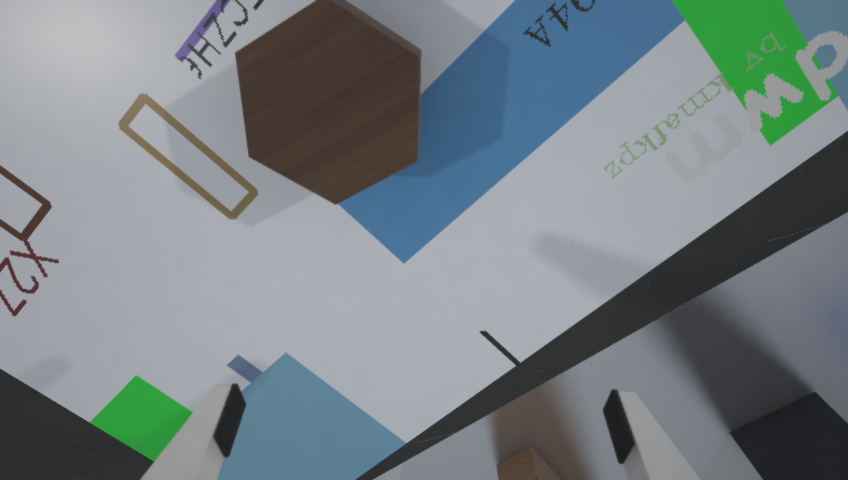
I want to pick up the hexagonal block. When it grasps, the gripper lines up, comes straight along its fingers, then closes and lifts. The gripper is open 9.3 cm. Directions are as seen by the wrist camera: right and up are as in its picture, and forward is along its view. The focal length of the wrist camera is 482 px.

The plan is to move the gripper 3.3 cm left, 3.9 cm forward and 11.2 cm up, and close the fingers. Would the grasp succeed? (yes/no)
no

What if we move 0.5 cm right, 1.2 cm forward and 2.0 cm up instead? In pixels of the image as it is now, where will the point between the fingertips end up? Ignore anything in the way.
(440, 309)

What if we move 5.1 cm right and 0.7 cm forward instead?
(614, 388)

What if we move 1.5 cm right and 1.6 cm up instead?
(481, 335)

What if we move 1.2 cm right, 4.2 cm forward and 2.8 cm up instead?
(459, 275)

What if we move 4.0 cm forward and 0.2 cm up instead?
(424, 351)

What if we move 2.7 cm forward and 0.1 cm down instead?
(425, 370)

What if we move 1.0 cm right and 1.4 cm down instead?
(464, 451)
